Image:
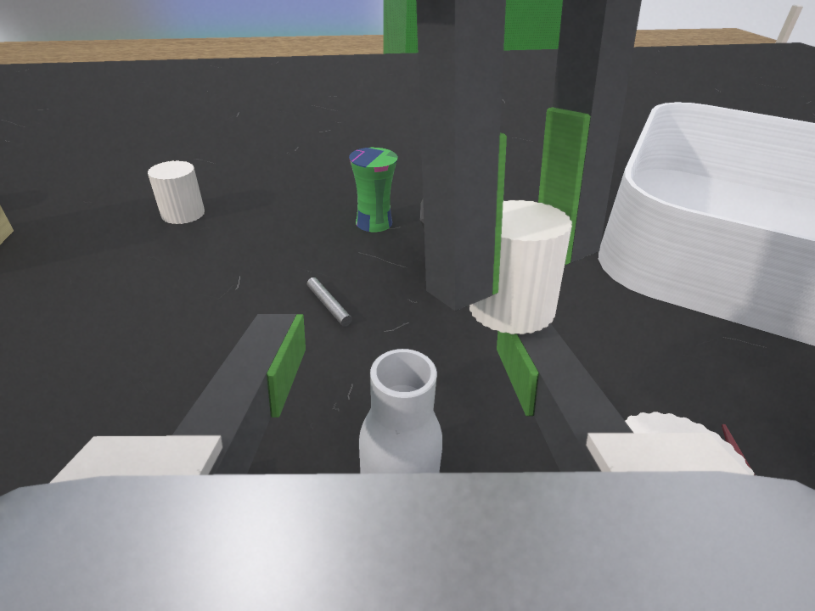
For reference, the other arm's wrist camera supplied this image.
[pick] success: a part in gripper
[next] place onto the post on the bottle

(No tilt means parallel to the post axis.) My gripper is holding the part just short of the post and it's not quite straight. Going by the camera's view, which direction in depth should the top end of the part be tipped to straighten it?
Toward the camera

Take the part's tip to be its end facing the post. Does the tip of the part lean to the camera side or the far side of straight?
It leans to the camera side, by 4°.

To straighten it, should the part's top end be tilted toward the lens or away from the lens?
Toward the lens, 4 degrees.

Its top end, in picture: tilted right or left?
left

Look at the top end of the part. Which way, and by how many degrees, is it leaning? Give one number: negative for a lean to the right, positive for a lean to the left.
+3°

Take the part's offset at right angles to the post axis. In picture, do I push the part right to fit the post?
No

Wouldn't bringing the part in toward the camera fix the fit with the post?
Yes
